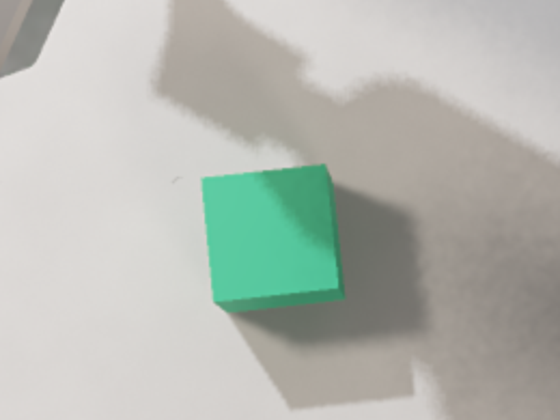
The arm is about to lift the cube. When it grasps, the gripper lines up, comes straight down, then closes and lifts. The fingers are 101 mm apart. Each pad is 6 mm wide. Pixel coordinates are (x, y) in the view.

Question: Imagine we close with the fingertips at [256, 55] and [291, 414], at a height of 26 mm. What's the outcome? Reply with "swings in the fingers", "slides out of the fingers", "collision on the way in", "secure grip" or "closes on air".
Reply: secure grip
